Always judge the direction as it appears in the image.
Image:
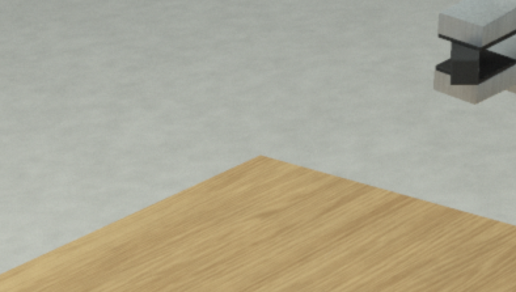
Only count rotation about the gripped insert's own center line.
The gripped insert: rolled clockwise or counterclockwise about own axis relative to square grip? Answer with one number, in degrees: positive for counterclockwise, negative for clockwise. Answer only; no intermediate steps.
4
